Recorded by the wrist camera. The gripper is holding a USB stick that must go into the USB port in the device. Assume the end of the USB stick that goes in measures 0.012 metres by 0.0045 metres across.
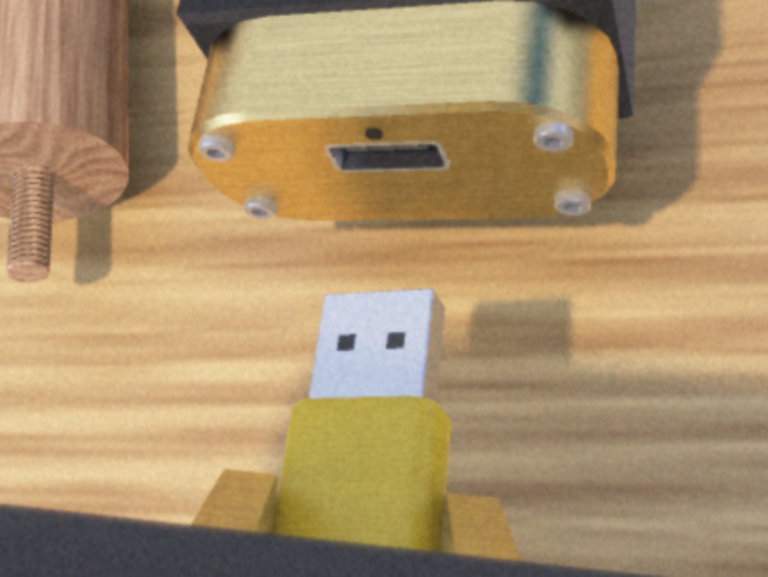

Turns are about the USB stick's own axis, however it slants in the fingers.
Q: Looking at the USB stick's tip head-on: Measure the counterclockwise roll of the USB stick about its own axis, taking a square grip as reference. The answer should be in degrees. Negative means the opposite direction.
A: -22
